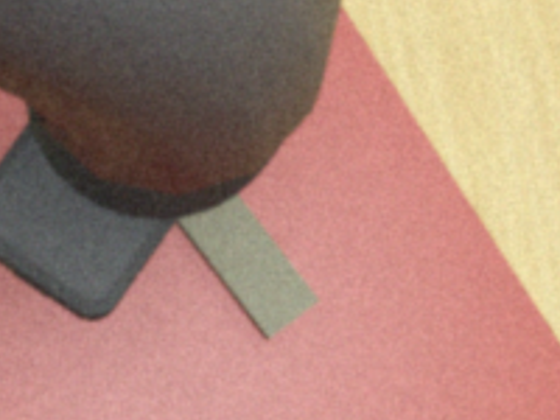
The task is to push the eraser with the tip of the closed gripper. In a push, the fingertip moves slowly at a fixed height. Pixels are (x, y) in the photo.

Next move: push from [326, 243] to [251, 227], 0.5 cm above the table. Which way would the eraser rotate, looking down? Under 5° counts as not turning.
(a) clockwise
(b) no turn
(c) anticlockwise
c
